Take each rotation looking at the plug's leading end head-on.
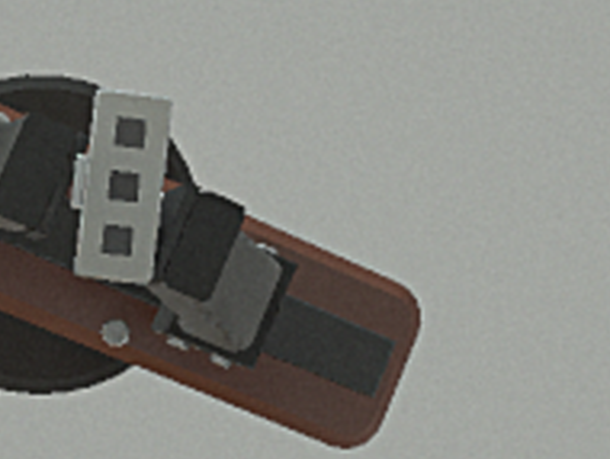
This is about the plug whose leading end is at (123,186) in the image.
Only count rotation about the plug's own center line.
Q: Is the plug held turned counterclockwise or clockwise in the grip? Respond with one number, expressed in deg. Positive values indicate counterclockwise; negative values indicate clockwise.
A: 17
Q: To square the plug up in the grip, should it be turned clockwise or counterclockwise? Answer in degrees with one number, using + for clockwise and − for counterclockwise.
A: 17
